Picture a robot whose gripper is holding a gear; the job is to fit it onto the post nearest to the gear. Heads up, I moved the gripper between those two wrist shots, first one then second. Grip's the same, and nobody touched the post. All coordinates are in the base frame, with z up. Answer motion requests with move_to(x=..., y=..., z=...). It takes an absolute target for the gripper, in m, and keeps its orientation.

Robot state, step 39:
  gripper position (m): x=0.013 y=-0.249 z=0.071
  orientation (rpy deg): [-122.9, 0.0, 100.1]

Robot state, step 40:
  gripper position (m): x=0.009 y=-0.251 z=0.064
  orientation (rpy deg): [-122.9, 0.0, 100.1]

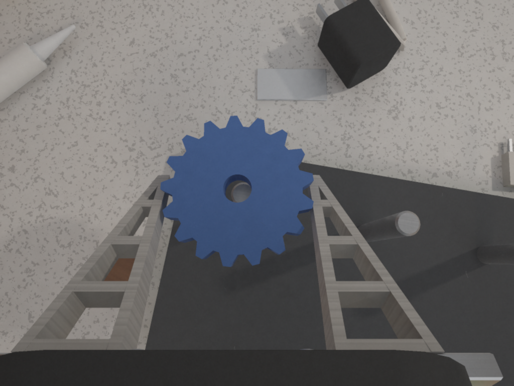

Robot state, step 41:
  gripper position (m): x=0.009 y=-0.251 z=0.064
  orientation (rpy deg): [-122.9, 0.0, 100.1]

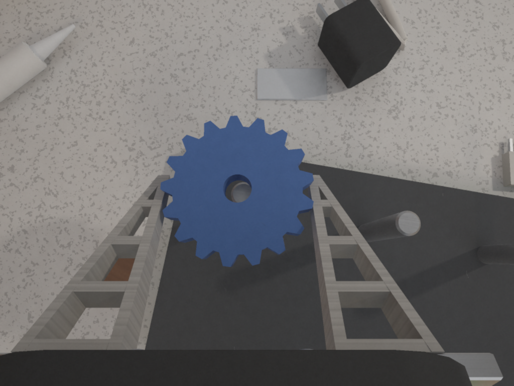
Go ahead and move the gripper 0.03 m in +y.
move_to(x=0.009, y=-0.221, z=0.064)
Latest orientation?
[-122.9, 0.0, 100.1]
